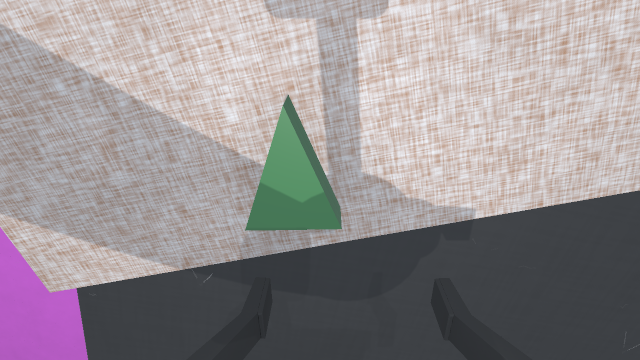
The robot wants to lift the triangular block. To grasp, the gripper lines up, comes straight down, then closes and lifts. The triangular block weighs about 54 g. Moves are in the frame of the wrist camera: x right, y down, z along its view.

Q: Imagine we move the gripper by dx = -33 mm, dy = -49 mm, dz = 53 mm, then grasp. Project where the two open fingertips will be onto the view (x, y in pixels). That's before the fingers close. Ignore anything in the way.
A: (230, 180) and (349, 180)

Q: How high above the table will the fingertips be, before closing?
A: 15 mm

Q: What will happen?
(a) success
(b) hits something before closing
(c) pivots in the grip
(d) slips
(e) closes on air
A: a

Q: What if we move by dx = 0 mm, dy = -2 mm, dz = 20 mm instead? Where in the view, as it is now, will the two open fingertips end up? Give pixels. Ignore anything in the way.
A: (276, 273) and (419, 273)

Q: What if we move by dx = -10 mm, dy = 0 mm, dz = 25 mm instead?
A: (258, 274) and (397, 275)
